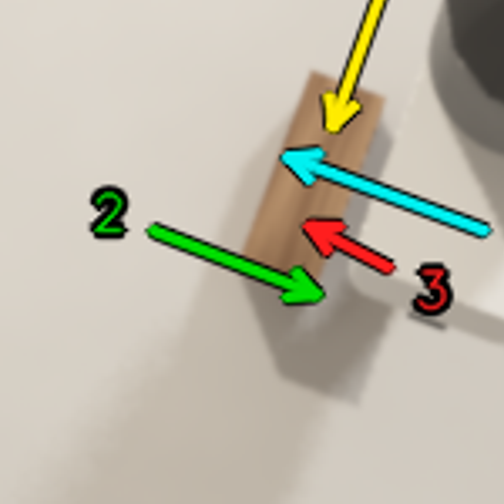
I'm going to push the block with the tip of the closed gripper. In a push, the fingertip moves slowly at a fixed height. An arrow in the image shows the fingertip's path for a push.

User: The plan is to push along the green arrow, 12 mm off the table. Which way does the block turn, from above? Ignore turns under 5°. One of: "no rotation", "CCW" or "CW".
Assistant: CCW
